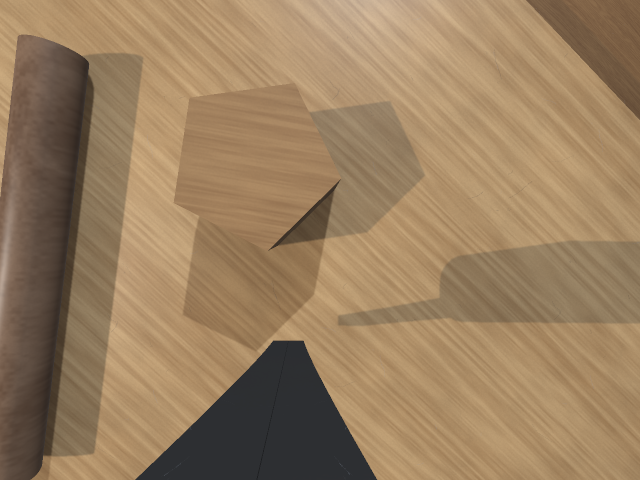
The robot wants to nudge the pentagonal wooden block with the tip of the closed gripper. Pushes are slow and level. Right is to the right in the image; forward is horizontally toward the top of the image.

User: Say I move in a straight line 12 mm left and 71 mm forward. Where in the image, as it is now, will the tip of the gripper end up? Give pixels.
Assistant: [262, 190]

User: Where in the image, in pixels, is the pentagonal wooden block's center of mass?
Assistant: [261, 171]

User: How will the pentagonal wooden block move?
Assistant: It slides along with almost no turn.
